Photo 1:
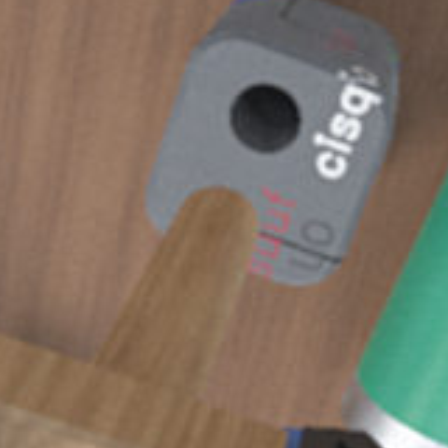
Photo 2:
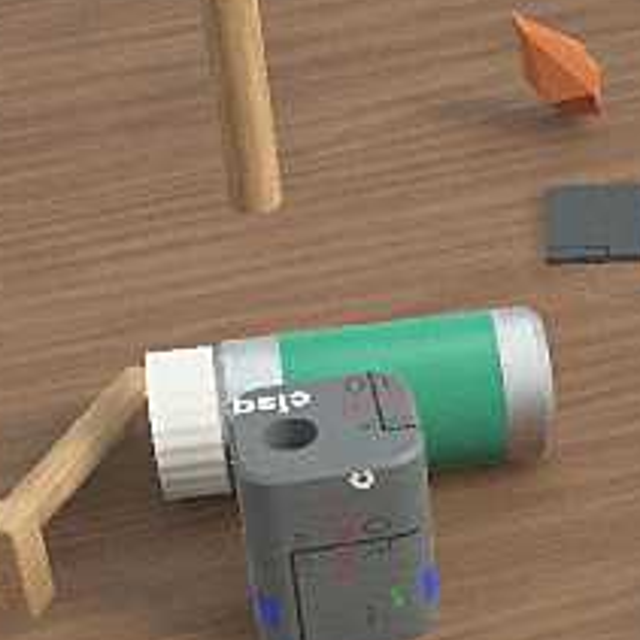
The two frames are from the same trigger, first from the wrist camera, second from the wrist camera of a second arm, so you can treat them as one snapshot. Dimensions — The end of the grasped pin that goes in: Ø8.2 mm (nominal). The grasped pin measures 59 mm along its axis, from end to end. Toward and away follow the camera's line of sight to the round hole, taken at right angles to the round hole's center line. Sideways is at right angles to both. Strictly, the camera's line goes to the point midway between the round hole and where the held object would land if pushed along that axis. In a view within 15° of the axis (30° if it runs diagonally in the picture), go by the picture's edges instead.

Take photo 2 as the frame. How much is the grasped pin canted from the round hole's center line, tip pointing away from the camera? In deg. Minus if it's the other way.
0
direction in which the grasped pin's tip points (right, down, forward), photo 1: [-0.01, -0.37, 0.93]
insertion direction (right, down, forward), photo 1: [-0.01, -0.37, 0.93]
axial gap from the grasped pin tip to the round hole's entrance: 42.5 mm
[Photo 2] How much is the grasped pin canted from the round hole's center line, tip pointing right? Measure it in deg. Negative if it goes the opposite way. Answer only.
0
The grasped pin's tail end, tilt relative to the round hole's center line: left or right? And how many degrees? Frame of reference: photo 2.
0 degrees
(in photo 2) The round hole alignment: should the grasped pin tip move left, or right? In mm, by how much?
0.5 mm right
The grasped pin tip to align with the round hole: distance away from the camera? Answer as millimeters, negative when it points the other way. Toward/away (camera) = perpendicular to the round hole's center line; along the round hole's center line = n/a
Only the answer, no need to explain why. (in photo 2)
-0.3
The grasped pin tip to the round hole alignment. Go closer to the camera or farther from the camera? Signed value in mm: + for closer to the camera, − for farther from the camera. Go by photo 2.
0.3
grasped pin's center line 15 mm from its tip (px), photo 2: (242, 108)
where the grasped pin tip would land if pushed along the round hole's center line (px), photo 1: (269, 115)
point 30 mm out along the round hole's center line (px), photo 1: (231, 190)
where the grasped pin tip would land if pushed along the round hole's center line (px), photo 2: (286, 433)
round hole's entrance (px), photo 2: (289, 434)
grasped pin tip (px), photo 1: (218, 225)
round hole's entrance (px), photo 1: (265, 118)
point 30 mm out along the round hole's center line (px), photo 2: (268, 273)
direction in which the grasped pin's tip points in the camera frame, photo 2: [0.03, 0.78, 0.63]
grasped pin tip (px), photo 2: (254, 200)
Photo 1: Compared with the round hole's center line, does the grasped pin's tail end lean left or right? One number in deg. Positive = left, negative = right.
0
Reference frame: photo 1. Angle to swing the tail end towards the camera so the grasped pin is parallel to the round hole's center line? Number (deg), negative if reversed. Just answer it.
0
